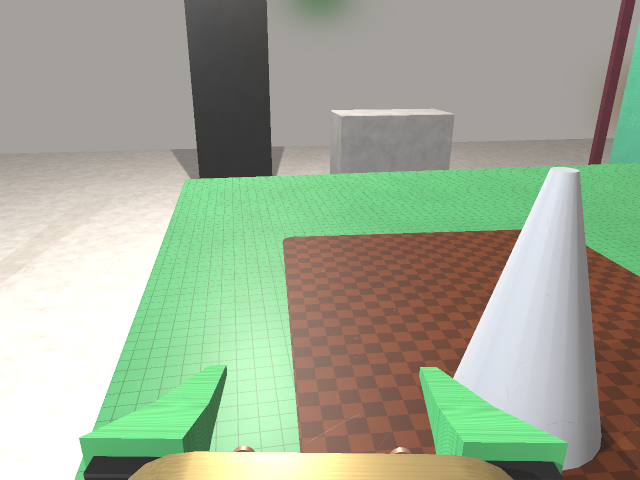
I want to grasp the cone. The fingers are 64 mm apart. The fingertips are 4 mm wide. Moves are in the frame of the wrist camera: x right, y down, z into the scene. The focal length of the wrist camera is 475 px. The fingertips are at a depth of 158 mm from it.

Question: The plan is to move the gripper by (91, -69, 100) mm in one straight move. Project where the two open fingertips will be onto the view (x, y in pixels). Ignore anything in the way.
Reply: (429, 191) and (547, 192)

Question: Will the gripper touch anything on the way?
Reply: Yes

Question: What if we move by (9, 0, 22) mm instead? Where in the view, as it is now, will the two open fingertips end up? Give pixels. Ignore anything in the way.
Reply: (262, 353) and (431, 355)

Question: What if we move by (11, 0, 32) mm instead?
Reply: (269, 347) and (430, 348)

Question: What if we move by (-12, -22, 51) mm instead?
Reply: (222, 287) and (367, 289)

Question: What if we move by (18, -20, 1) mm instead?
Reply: (280, 309) and (472, 311)
